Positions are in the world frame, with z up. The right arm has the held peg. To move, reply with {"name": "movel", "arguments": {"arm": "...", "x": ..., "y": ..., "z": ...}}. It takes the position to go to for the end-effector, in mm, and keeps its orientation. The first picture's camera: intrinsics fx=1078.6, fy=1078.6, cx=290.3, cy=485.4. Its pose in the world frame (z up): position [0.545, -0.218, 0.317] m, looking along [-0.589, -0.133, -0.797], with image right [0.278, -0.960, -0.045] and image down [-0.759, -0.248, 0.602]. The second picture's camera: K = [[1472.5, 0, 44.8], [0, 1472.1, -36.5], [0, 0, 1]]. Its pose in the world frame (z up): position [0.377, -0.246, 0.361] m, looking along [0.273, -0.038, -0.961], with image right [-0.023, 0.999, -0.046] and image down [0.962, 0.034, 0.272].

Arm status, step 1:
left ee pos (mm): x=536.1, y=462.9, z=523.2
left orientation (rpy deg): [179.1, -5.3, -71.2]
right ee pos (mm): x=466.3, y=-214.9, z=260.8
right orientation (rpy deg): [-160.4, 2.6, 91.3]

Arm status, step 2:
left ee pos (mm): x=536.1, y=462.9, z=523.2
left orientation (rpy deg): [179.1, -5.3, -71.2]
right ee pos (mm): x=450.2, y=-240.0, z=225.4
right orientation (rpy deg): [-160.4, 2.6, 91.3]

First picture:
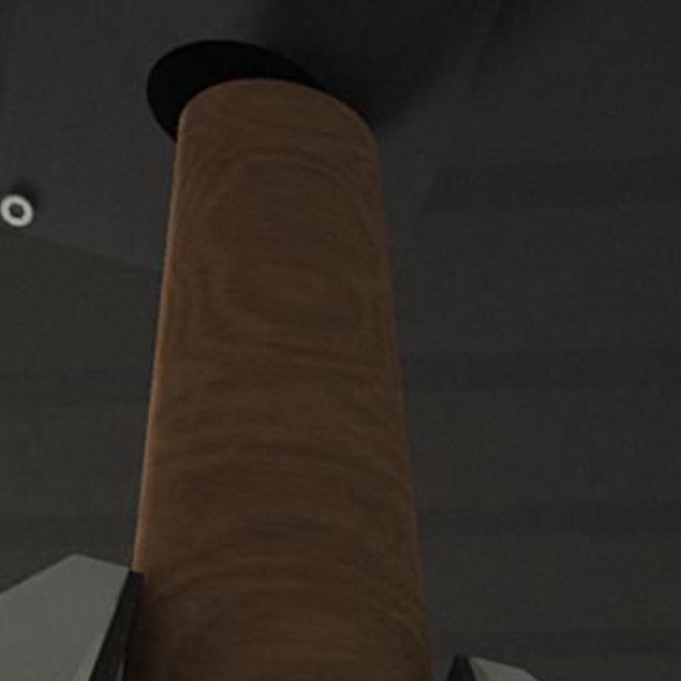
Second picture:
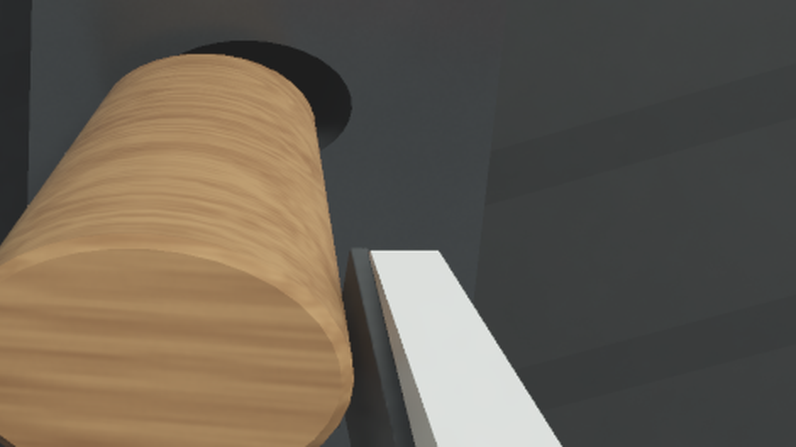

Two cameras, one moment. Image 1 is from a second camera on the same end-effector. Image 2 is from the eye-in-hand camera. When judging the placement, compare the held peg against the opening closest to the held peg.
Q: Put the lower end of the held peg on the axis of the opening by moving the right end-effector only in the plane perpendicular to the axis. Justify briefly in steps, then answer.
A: Now at x=450.2, y=-240.0, z=225.4
Move by x=0.2, y=7.9, z=0.0
x: 450.2 + 0.2 = 450.4
y: -240.0 + 7.9 = -232.1
z: 225.4 + 0.0 = 225.4
Answer: {"name": "movel", "arguments": {"arm": "right", "x": 450.4, "y": -232.1, "z": 225.4}}
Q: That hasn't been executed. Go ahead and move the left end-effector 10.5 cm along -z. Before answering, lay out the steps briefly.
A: Now at x=536.1, y=462.9, z=523.2
Move by x=0.0, y=0.0, z=-105.0
x: 536.1 + 0.0 = 536.1
y: 462.9 + 0.0 = 462.9
z: 523.2 - 105.0 = 418.2
Answer: {"name": "movel", "arguments": {"arm": "left", "x": 536.1, "y": 462.9, "z": 418.2}}
